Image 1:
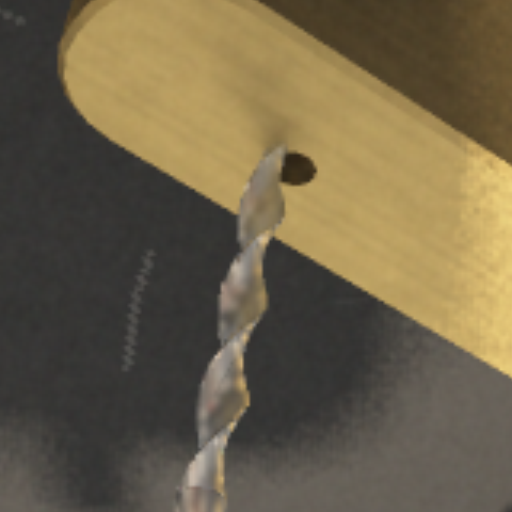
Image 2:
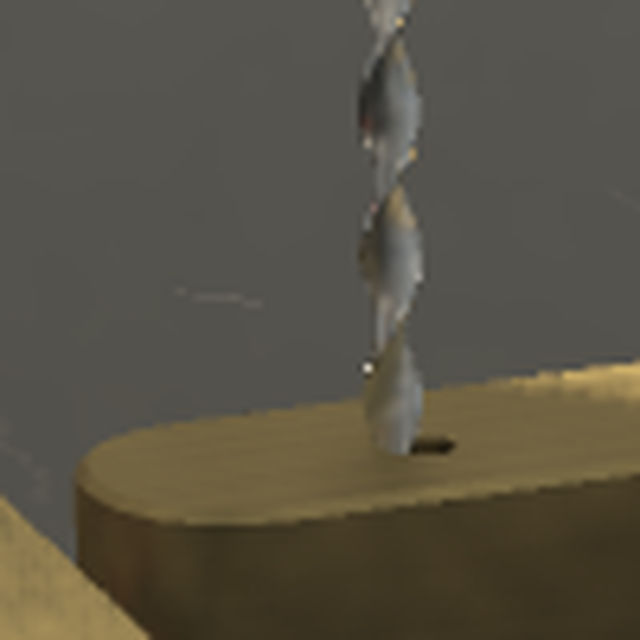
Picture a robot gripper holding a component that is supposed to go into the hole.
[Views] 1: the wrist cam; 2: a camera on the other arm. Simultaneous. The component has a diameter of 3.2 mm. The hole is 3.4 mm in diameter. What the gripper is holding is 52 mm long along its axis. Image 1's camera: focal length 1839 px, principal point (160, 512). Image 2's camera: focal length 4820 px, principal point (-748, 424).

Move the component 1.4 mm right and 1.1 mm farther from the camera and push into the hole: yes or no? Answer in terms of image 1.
Yes. It's already straight, so go ahead.
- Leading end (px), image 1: (273, 155)
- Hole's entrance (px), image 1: (292, 168)
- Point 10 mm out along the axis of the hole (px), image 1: (270, 278)
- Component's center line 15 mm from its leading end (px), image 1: (238, 324)
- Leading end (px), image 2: (392, 446)
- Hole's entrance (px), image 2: (425, 446)
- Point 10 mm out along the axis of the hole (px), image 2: (423, 269)
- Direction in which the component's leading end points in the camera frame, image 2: [0.08, 0.96, 0.28]
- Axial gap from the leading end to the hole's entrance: 0.1 mm
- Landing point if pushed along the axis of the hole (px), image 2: (392, 449)
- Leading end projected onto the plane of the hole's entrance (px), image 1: (274, 153)
